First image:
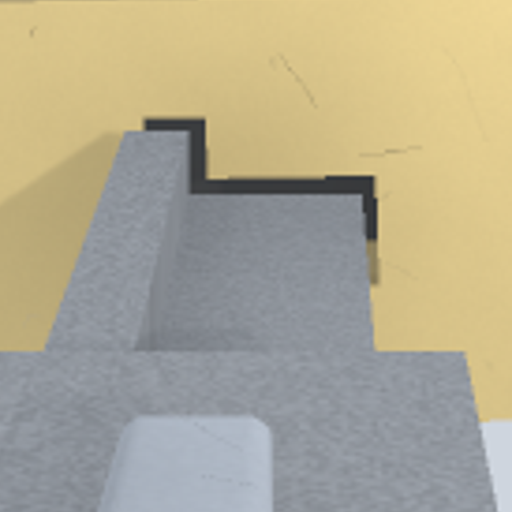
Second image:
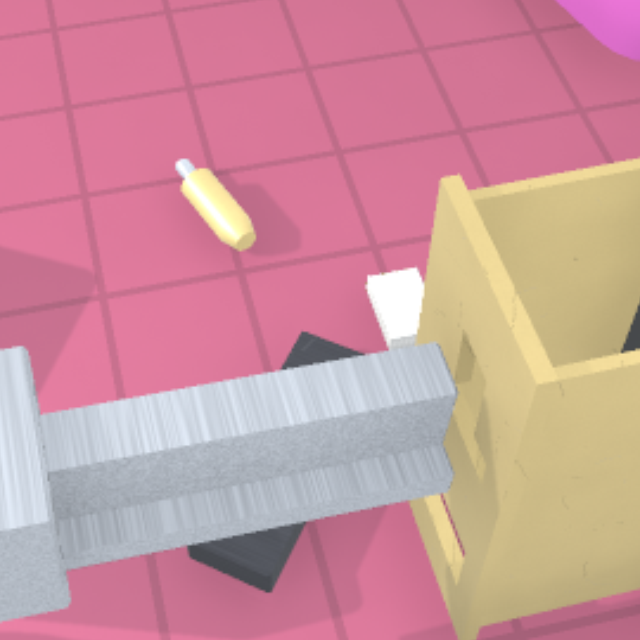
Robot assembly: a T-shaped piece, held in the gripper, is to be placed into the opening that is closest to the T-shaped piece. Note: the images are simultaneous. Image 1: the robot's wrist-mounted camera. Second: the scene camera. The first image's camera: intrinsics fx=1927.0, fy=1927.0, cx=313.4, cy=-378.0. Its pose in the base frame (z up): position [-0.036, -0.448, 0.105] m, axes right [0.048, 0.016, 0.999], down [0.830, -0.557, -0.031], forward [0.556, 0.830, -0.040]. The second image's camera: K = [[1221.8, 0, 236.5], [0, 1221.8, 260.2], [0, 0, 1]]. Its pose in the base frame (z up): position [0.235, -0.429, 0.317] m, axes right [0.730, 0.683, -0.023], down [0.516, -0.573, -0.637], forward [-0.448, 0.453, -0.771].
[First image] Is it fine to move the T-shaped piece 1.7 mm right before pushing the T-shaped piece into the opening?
No. Tilt the T-shaped piece's rear end 2 degrees left, pivoting on its leading end. Then make that move, and slide it straight in.
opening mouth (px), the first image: [260, 232]
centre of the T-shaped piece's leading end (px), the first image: [243, 247]
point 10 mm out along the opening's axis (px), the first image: [255, 258]
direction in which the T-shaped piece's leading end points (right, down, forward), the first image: [0.00, 0.00, 1.00]
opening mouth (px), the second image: [466, 393]
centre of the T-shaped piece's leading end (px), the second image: [439, 402]
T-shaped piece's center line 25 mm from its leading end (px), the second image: [332, 423]
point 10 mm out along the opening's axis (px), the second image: [424, 402]
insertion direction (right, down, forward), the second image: [0.97, -0.19, 0.13]
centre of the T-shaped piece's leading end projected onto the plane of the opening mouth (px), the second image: [465, 397]
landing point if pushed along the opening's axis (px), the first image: [247, 231]

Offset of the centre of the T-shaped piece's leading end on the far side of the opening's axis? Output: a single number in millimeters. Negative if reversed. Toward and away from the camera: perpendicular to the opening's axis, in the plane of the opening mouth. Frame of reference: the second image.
1.6

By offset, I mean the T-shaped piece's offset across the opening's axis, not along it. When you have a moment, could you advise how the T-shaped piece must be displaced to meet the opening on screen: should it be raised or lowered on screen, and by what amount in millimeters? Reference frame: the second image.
Raised, 0.8 mm

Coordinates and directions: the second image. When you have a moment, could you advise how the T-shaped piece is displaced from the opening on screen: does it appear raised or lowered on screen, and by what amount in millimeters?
Lowered, 0.8 mm
